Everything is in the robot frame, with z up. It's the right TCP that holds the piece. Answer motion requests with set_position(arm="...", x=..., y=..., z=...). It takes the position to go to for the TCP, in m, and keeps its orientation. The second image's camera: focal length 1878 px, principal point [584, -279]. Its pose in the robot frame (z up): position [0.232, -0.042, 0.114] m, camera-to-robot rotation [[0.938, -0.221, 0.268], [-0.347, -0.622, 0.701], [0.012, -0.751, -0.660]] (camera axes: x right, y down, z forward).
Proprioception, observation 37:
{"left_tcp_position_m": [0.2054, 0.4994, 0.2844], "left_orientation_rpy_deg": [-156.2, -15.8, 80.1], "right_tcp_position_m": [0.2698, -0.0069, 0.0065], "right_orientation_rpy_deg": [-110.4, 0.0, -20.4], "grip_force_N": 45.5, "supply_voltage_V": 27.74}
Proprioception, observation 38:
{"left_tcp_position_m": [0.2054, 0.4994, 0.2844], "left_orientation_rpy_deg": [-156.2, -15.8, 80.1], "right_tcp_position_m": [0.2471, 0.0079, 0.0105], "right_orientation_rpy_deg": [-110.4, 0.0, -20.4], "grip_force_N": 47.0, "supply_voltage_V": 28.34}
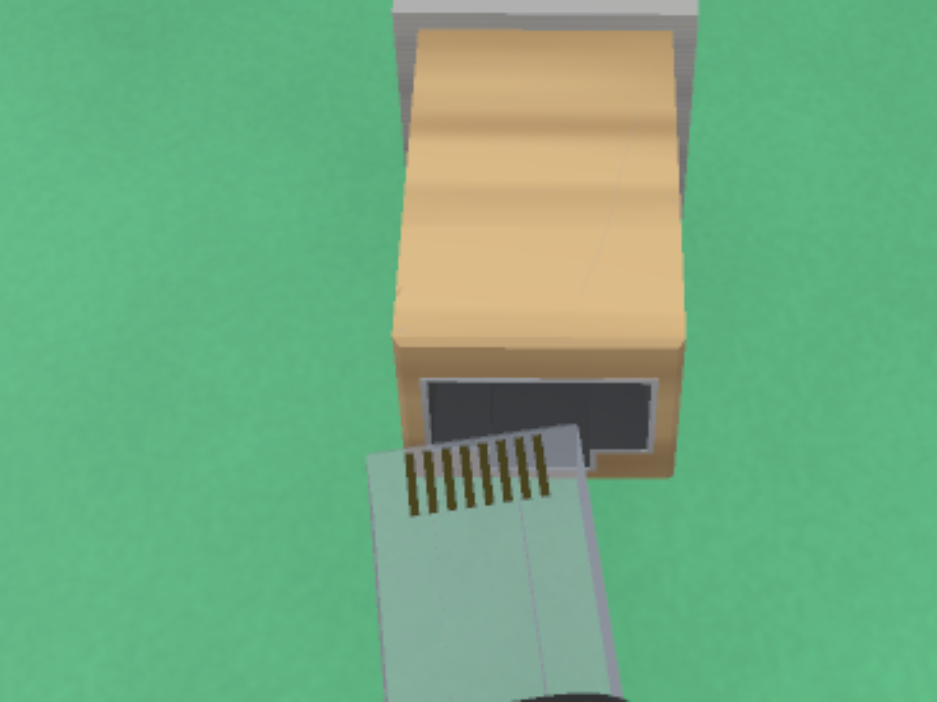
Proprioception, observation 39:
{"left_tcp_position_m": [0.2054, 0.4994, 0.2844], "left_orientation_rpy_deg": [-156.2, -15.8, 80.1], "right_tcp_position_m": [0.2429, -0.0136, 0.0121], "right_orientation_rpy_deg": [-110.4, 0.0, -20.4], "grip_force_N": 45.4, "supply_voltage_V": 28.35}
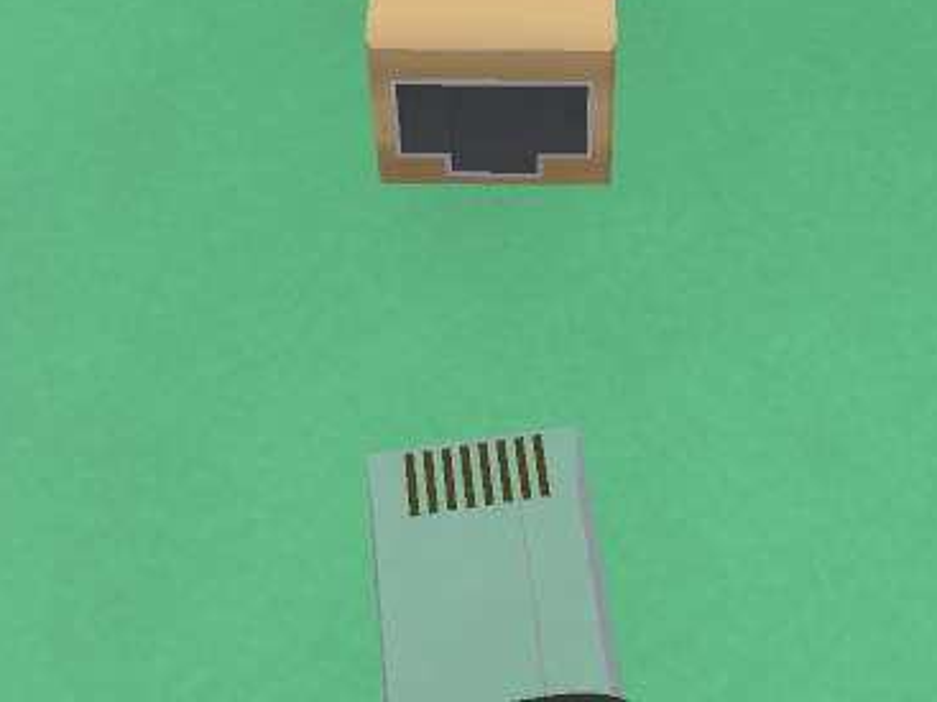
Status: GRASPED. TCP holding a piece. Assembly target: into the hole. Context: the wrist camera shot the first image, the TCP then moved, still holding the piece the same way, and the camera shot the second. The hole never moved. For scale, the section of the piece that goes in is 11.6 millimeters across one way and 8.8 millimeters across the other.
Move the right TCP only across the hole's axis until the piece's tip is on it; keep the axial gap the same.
set_position(arm="right", x=0.2430, y=-0.0137, z=0.0113)
